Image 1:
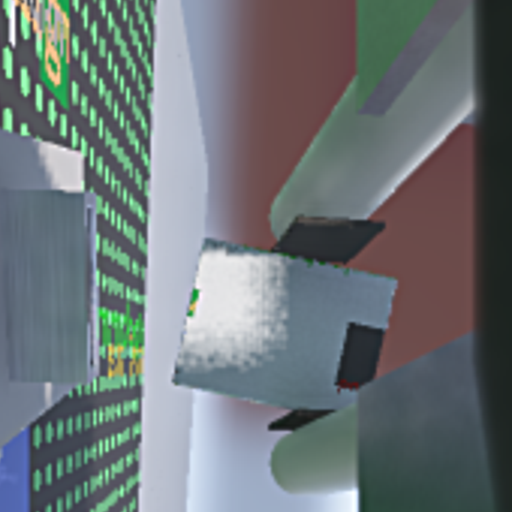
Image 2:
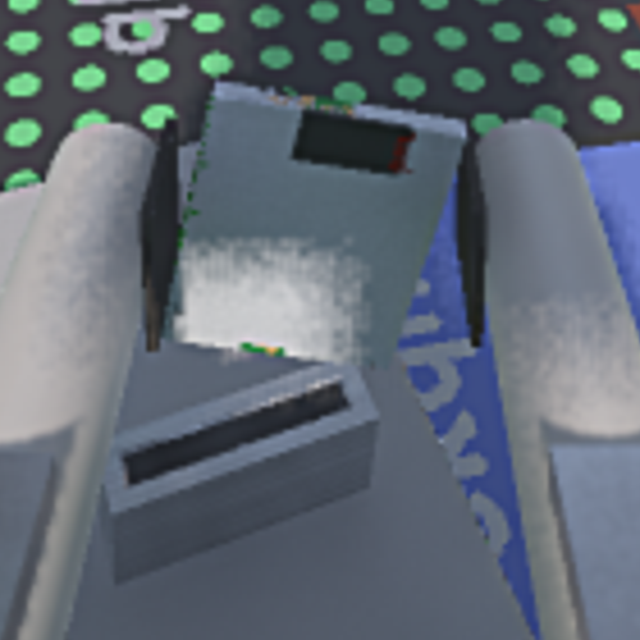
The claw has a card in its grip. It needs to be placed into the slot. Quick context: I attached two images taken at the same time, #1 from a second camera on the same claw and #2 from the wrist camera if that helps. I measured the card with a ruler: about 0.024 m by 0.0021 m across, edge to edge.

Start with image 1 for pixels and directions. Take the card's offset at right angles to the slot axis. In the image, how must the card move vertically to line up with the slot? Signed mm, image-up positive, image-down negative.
+3 mm
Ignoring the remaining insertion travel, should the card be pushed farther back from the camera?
Yes.
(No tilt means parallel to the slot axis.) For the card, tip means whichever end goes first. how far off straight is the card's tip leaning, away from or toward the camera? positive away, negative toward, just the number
-2°
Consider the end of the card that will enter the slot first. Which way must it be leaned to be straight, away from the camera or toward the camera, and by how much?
Away from the camera, 2°
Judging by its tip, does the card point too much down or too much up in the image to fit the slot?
up
